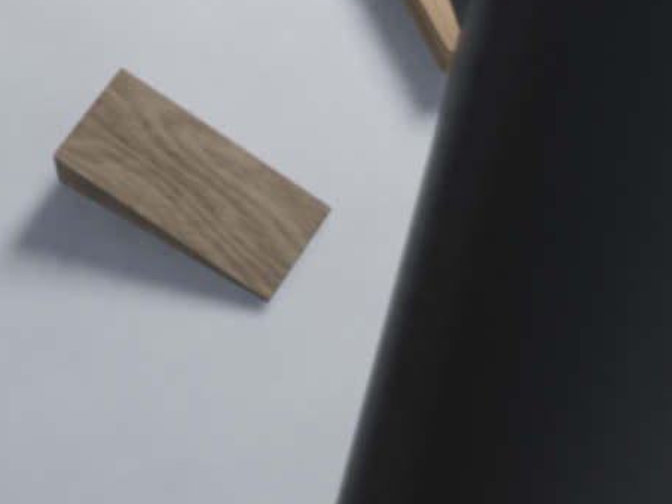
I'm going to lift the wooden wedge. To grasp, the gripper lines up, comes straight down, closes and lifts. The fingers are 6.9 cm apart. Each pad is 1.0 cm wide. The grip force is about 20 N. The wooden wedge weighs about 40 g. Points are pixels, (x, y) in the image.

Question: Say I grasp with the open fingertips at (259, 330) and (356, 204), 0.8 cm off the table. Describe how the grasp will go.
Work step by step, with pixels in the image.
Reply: Way in: clear.
Between the pads: nothing. They close 2.5 cm to the side of it.
Answer: The fingers miss it, and close on air.
